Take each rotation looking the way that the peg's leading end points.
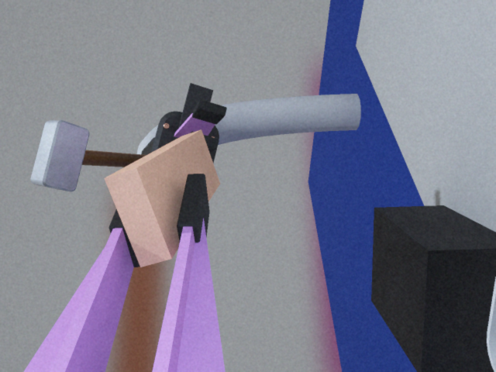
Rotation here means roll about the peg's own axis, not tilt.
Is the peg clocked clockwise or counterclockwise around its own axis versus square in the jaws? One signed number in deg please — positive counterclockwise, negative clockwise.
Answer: +16

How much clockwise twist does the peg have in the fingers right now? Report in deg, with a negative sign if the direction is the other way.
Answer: -16
